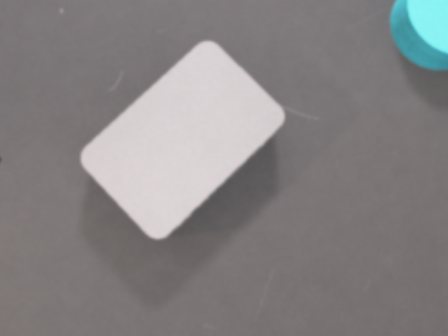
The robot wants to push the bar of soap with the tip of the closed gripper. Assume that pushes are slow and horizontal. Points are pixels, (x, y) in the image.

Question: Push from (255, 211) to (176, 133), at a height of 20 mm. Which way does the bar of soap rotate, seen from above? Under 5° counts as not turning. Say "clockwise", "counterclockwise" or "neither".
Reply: neither
